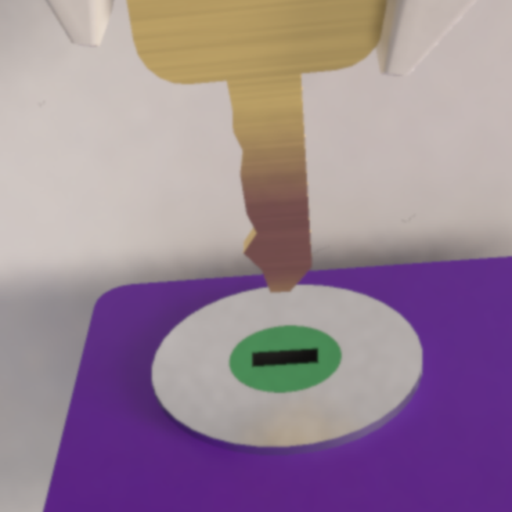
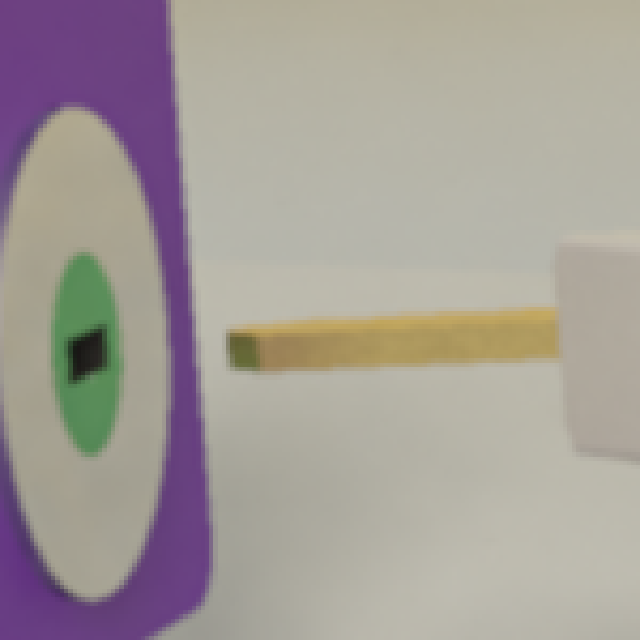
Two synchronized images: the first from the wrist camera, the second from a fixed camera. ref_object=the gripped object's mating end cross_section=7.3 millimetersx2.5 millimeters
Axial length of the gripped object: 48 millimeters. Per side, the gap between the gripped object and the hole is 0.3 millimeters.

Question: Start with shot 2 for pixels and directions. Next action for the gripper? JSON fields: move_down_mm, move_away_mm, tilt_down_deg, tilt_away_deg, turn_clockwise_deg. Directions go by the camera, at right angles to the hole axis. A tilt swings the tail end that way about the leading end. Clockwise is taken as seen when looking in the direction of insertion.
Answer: {"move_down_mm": 0.1, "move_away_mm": 0.2, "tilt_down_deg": 0, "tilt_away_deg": 0, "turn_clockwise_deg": 0}

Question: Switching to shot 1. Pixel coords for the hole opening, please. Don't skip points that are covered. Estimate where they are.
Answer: (284, 357)

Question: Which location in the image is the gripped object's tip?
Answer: (280, 286)

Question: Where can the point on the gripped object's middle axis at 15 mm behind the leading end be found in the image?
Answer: (270, 161)

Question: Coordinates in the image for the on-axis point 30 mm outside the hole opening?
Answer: (264, 113)

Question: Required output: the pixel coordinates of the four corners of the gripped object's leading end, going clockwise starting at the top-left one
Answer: (270, 280), (290, 279), (290, 291), (270, 293)

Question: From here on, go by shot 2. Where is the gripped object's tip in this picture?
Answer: (232, 347)

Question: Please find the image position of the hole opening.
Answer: (87, 354)

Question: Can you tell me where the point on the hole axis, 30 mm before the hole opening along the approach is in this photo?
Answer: (535, 336)

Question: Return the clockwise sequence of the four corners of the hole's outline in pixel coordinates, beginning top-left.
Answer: (64, 340), (105, 323), (109, 368), (68, 386)

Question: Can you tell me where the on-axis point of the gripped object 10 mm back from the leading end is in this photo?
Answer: (381, 340)

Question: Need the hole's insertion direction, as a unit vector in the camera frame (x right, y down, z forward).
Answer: [-0.94, 0.02, 0.34]

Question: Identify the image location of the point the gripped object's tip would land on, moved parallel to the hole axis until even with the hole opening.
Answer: (86, 353)

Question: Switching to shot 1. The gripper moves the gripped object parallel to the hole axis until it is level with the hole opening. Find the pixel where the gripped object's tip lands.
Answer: (286, 358)

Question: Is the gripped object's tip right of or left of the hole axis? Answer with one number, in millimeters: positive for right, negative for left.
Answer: +0.2
